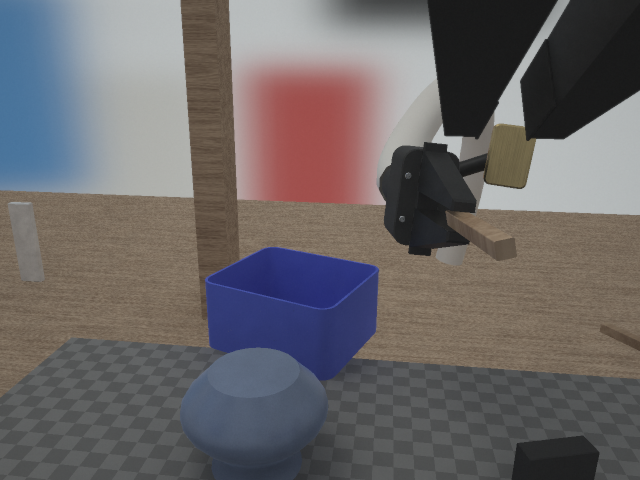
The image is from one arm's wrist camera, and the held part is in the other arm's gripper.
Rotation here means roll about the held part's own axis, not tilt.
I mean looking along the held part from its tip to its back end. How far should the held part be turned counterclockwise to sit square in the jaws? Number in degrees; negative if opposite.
-17.9

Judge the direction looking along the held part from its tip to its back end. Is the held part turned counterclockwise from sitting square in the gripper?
yes
